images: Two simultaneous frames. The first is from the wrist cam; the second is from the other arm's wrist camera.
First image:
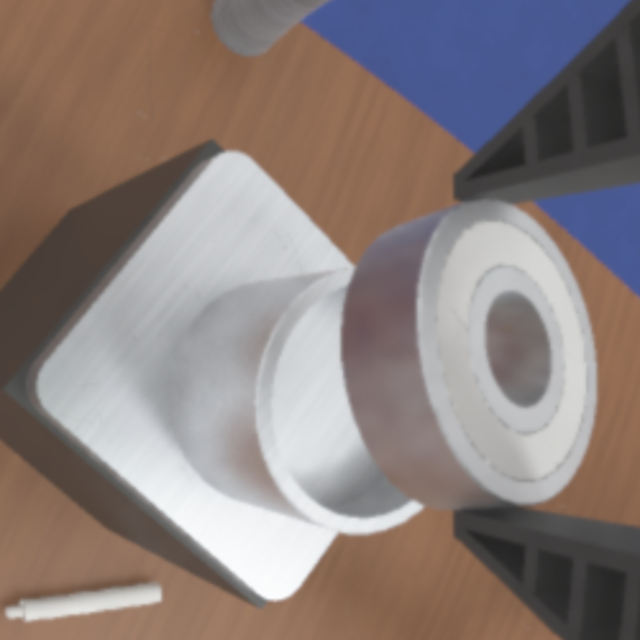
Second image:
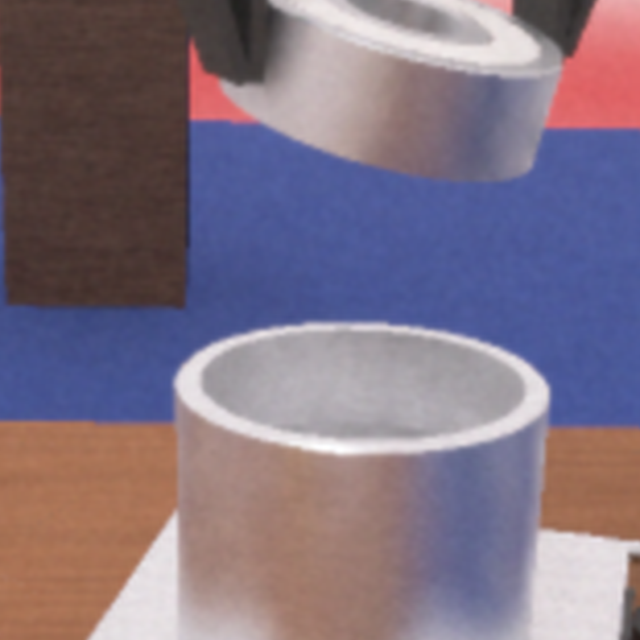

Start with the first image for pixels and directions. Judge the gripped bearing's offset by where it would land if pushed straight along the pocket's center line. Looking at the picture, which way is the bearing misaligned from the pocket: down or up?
Up
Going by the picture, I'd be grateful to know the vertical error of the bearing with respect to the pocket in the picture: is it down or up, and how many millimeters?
Up, 6 mm
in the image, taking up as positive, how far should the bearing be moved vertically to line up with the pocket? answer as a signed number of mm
-6 mm
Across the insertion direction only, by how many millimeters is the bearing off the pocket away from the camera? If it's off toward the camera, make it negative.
-11 mm
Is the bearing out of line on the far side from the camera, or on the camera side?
On the camera side, 11 mm.
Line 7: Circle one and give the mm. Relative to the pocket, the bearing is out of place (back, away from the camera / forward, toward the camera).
Forward, toward the camera, 11 mm
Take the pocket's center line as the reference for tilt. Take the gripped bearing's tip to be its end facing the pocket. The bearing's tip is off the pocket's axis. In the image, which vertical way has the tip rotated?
Down
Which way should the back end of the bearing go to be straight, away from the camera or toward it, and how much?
Toward the camera, 9.6 degrees.
